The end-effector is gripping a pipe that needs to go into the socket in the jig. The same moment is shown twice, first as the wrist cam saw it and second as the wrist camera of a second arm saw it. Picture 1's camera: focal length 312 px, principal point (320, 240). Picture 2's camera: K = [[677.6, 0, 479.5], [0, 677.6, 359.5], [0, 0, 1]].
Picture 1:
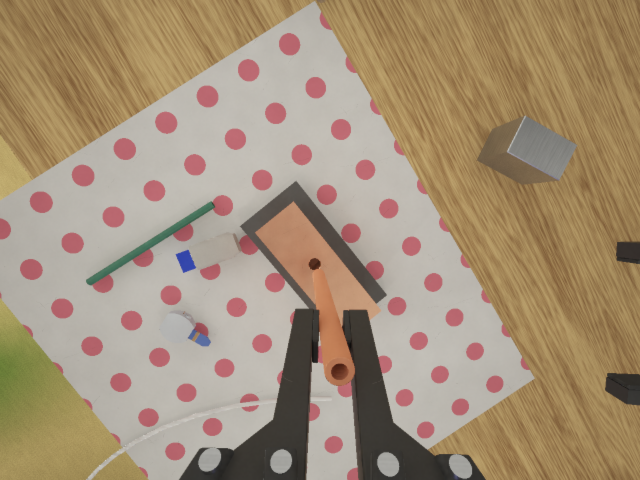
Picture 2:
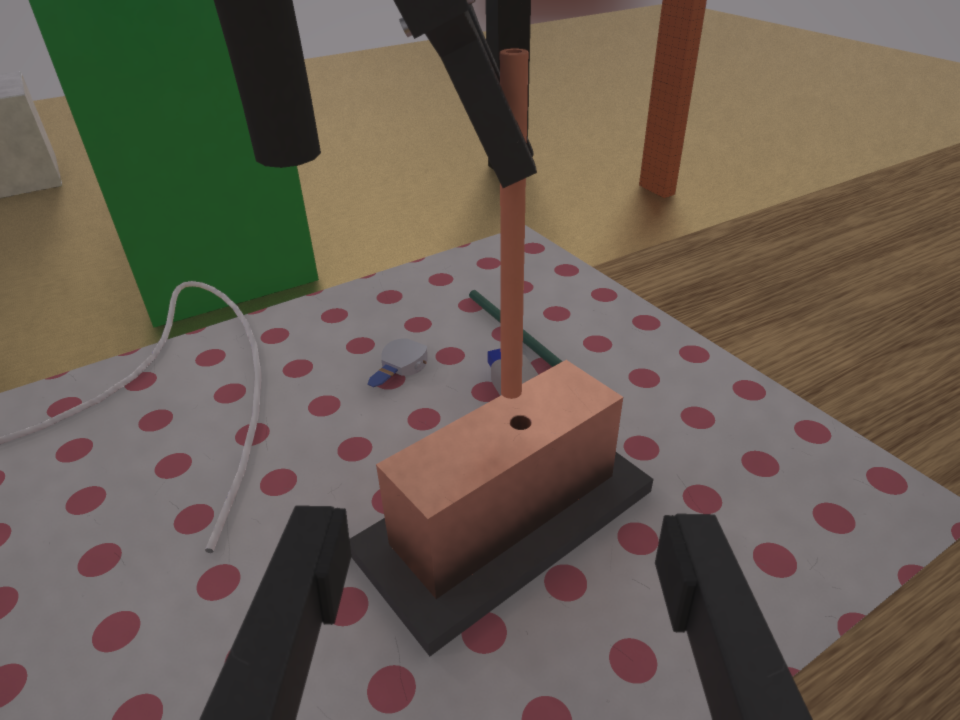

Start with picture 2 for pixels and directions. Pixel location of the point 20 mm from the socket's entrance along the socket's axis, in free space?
(521, 383)
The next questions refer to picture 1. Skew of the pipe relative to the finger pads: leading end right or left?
left
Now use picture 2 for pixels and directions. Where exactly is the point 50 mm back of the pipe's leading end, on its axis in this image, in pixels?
(512, 277)
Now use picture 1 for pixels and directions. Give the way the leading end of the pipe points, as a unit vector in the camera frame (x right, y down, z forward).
[-0.05, -0.09, 0.99]
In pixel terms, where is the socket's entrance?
(314, 264)
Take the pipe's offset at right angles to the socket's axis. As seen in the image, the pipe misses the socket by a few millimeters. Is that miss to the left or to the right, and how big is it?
To the right, 1.5 mm
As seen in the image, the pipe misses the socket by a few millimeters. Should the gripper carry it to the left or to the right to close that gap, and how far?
To the left, 1.5 mm
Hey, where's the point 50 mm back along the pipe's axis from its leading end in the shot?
(323, 296)
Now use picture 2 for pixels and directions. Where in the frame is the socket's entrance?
(520, 422)
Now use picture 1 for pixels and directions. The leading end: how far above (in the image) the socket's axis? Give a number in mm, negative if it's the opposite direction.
-3.9
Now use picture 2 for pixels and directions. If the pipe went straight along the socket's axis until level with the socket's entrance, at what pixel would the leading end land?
(511, 424)
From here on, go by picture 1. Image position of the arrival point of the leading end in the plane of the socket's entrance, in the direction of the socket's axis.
(316, 269)
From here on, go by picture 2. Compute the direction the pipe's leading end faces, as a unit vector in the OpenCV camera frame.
[0.02, 0.81, 0.58]
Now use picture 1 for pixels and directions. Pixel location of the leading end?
(318, 274)
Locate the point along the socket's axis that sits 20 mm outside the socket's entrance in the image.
(316, 269)
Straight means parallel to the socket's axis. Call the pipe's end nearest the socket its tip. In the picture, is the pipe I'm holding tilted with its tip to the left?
No
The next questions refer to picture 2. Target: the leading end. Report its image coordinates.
(511, 392)
